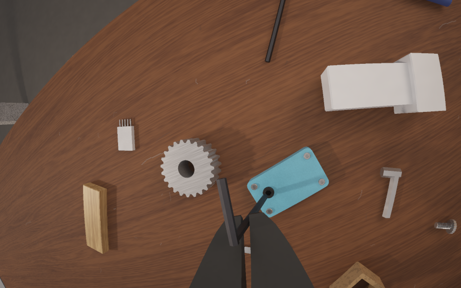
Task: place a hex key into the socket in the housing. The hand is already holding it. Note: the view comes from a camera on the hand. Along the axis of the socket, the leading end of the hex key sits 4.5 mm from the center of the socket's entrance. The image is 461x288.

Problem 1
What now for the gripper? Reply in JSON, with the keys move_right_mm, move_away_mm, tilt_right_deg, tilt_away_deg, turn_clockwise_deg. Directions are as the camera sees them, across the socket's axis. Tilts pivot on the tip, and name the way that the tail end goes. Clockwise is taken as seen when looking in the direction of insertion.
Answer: {"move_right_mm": 1.7, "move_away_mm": -2.0, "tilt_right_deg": 5, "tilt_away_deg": 2, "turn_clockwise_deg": -20}
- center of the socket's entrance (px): (268, 193)
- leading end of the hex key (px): (265, 196)
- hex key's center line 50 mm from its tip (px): (250, 217)
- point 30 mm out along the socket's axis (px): (265, 205)
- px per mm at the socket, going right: 1.3
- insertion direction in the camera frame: [0.24, -0.08, 0.97]
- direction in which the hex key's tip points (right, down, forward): [0.32, -0.02, 0.95]
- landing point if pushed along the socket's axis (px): (265, 194)
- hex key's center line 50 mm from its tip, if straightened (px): (257, 222)
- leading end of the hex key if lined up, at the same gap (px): (267, 194)
